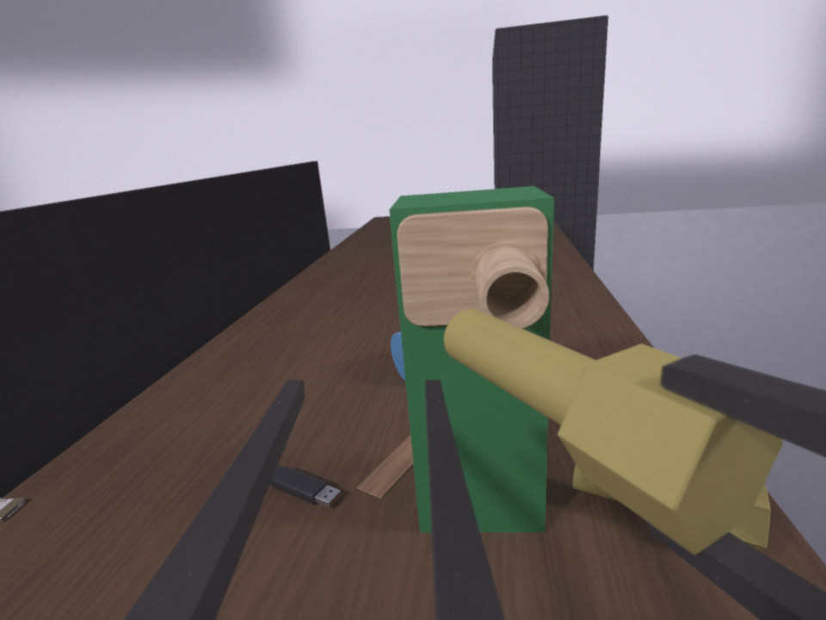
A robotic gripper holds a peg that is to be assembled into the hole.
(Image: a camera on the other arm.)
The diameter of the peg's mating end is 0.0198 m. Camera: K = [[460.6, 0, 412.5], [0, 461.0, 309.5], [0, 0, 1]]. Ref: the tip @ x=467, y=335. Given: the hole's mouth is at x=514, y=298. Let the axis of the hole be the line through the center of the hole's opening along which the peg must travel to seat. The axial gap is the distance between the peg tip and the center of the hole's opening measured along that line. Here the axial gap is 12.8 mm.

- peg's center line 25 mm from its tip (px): x=511, y=357
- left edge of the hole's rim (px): x=486, y=304
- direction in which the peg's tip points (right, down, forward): [-0.46, -0.25, 0.85]
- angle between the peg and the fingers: 0°
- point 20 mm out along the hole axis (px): x=521, y=318
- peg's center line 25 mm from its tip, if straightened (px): x=469, y=366
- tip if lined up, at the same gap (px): x=518, y=310
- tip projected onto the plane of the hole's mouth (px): x=466, y=321
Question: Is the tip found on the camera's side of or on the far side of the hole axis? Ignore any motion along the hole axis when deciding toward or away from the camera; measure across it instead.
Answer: far side
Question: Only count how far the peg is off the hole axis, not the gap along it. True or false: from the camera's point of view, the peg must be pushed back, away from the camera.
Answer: False
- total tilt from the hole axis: 32°
